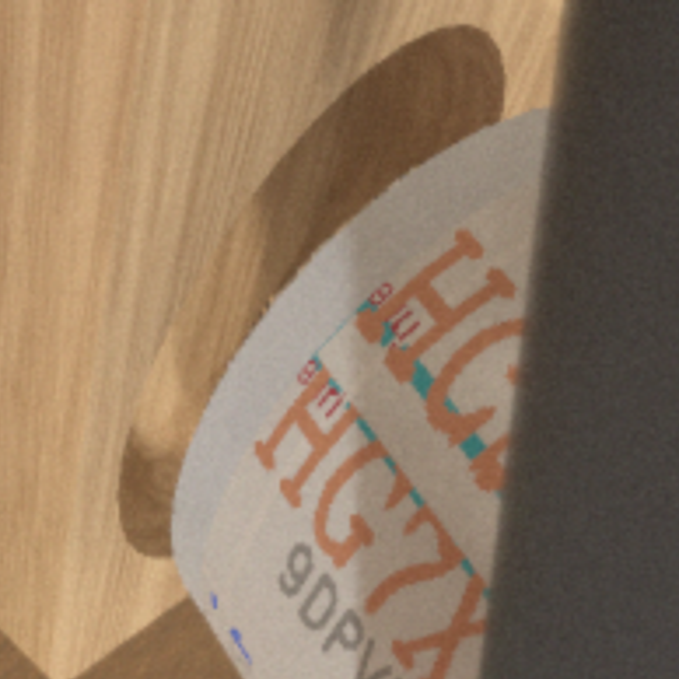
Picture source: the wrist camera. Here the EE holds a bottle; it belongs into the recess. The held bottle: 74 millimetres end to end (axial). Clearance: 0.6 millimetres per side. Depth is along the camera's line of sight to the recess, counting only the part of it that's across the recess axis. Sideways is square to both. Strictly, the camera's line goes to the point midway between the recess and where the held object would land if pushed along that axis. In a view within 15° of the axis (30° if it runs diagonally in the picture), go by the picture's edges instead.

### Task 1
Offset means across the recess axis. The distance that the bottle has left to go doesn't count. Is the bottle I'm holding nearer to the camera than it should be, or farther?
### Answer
It's nearer than it should be.
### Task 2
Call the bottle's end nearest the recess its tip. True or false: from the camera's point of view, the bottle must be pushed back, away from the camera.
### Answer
True
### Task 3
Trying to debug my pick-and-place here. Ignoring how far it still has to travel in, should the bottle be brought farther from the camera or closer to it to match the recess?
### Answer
Farther
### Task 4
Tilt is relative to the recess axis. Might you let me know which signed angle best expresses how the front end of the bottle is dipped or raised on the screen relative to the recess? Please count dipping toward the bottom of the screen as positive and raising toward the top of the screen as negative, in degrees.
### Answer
-8°
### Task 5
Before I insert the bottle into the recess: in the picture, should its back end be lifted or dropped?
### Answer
Lifted
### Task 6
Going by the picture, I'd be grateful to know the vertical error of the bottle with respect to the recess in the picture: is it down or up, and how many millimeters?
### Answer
Up, 1.6 mm
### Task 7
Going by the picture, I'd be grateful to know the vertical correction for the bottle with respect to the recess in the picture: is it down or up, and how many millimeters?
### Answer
Down, 1.6 mm
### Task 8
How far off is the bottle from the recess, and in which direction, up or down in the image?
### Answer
1.6 mm up
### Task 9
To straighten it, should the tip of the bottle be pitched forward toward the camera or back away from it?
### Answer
The tip should be pitched forward toward the camera.
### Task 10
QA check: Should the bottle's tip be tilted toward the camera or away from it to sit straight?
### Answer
The tip should be tilted 14° toward the camera.
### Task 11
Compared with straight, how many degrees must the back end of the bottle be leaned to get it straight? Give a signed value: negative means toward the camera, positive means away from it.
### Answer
+14°
